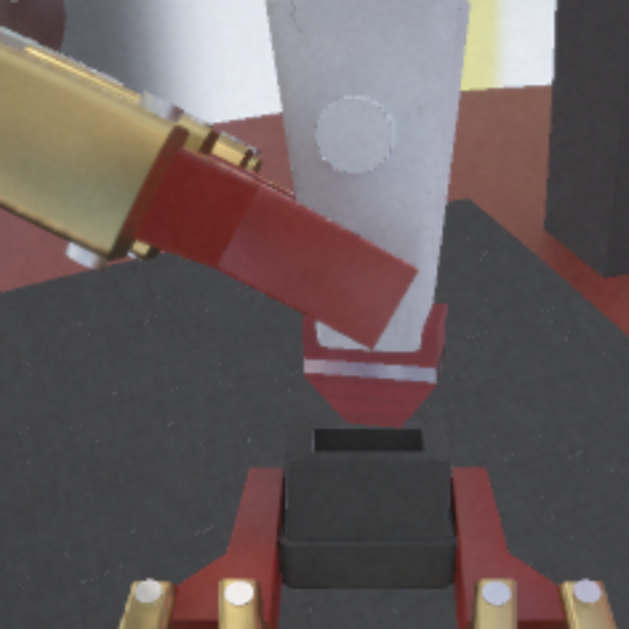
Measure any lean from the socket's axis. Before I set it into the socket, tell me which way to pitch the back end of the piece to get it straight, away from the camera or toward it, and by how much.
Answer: Away from the camera by 8.5°
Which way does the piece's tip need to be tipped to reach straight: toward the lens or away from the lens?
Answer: Toward the lens, by 8.5°.
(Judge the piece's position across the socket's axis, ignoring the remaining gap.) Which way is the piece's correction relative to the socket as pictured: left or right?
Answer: Left
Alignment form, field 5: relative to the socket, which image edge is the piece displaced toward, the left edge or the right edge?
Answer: Right edge
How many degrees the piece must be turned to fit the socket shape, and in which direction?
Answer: 11.8° counterclockwise
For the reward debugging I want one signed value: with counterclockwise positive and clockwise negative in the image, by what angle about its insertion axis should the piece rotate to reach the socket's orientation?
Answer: 11.8°
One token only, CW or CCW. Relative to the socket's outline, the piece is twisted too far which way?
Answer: CW
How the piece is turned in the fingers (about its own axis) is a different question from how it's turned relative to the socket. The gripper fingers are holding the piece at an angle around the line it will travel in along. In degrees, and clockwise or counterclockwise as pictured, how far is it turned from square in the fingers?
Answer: 11.9 degrees, clockwise
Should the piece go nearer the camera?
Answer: No
